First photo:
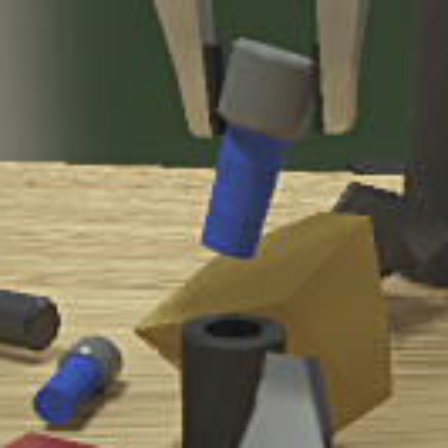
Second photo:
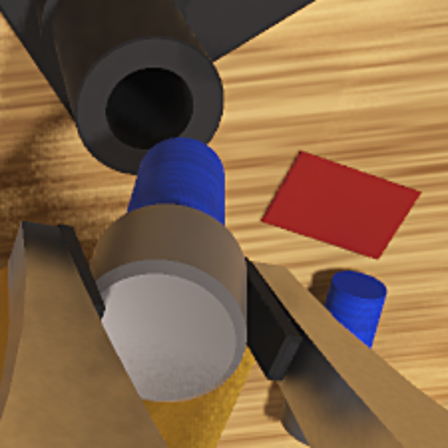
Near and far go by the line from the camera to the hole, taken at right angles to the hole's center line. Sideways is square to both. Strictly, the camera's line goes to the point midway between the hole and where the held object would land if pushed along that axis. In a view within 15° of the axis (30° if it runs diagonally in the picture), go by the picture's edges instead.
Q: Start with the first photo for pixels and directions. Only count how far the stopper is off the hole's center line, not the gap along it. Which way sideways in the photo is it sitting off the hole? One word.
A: left
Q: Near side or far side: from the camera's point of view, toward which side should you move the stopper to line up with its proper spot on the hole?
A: Near side
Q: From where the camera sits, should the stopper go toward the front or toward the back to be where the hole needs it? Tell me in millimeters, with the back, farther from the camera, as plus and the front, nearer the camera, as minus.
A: -3.3 mm
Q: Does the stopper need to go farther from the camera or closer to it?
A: Closer to the camera, by 3.3 mm.
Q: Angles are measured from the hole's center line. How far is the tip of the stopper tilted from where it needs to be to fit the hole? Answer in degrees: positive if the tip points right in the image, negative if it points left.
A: -14°
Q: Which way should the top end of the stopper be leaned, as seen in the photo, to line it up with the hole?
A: Left
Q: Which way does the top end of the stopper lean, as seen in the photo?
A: Right
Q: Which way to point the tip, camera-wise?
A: Toward the camera.
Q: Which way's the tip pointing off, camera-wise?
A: Away from the camera.
